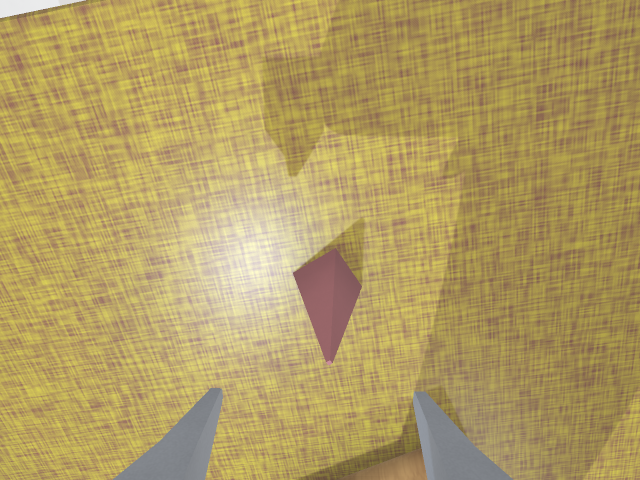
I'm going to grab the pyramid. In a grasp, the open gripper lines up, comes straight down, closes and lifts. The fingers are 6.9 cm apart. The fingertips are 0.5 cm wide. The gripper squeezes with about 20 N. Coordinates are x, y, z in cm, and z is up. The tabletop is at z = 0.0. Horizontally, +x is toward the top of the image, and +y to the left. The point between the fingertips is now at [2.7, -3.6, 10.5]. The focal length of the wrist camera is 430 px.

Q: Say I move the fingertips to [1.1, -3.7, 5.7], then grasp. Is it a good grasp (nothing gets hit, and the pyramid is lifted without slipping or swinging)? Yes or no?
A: No
